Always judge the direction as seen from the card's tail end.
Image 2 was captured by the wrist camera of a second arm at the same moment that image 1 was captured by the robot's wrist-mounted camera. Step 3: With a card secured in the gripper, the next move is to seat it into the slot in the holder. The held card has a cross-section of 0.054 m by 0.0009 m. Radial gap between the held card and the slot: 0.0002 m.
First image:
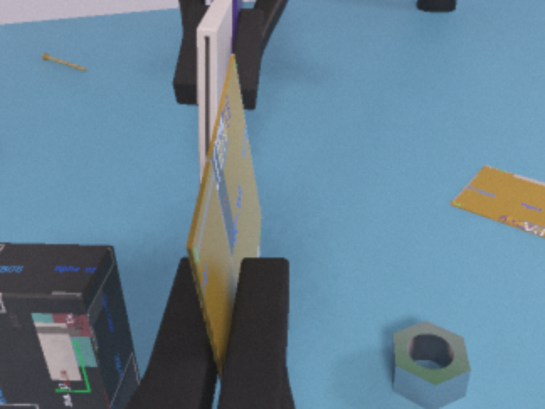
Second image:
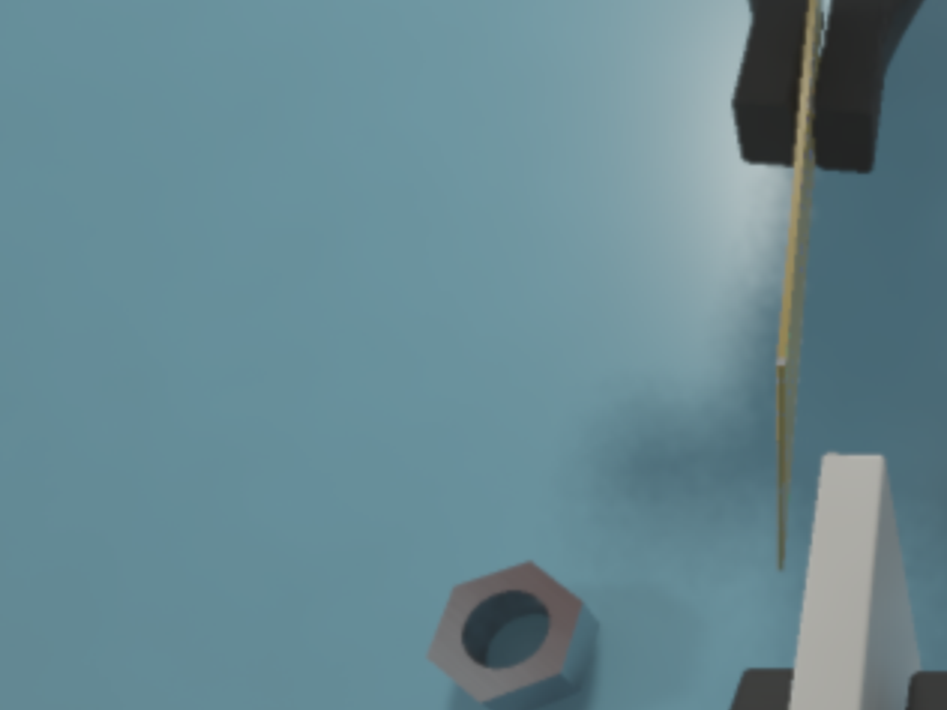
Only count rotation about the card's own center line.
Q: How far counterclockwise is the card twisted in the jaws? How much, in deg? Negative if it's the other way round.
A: +6
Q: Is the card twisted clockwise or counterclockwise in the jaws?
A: Counterclockwise
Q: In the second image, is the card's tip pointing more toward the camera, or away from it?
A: Toward
